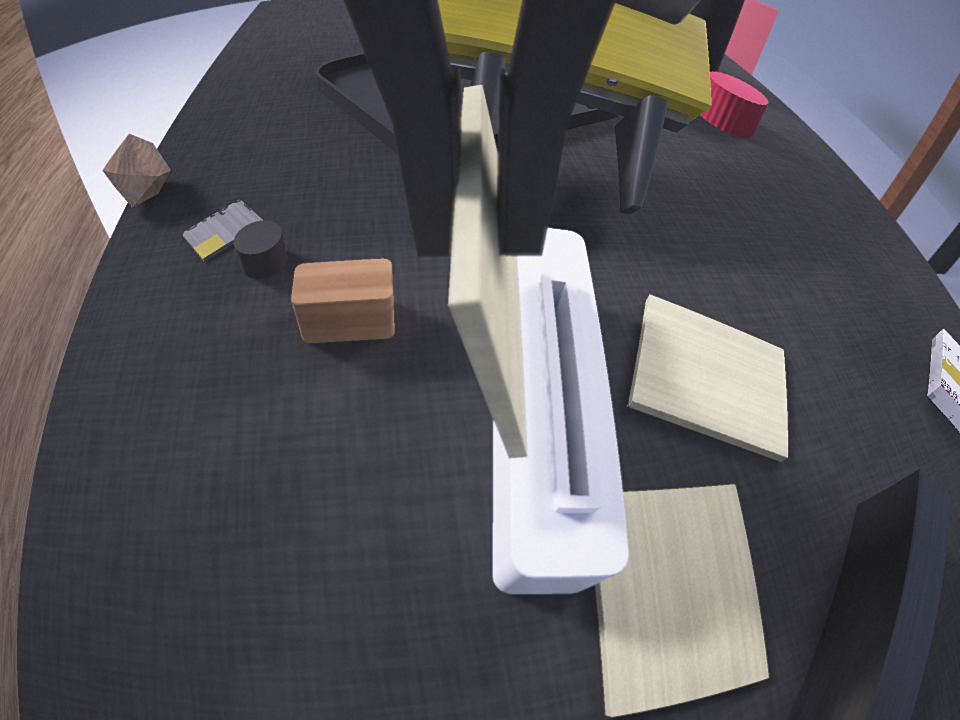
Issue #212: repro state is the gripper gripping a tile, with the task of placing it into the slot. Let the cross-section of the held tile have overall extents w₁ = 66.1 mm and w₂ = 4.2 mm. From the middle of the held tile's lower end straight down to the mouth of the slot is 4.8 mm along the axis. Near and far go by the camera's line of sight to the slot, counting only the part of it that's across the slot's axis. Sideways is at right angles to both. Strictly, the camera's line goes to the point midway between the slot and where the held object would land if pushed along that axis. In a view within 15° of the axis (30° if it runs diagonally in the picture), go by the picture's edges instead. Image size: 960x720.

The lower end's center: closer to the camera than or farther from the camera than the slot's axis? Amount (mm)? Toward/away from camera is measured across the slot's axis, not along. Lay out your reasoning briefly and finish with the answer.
Lower end at (514, 337), slot at (569, 373)
Gap along the axis ≈ 4.8 mm
Pushed straight in, it lands at (510, 348)
Its miss has a component of 2.7 px farther from the camera
Scale that way ≈ 3.06 px/mm
Offset = 2.7 / 3.06 = 0.9 mm
=> 0.9 mm farther

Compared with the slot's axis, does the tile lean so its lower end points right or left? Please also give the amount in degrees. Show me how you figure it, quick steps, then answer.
Lower end at (514, 337)
50 mm back along its center line: (473, 176)
If it were straight, that would be at (559, 174)
The difference has a component of 77.5 px left
At about 5.47 px/mm, that's 77.5 / 5.47 = 14.2 mm
Its upper end leans asin(14.2 / 50) = 16° that way, so its lower end points right
=> 16 degrees right

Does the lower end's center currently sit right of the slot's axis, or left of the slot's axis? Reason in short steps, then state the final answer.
Lower end at (514, 337), slot at (569, 373)
Gap along the axis ≈ 4.8 mm
Pushed straight in, it lands at (510, 348)
Its miss has a component of 63.7 px left
Scale that way ≈ 3.81 px/mm
Offset = 63.7 / 3.81 = 16.7 mm
=> Left

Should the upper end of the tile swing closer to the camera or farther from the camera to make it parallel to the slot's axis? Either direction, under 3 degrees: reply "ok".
Farther

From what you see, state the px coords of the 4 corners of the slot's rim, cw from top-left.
(551, 280), (566, 281), (589, 495), (570, 495)

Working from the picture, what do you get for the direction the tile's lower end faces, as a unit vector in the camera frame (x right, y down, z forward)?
[0.20, 0.55, 0.82]
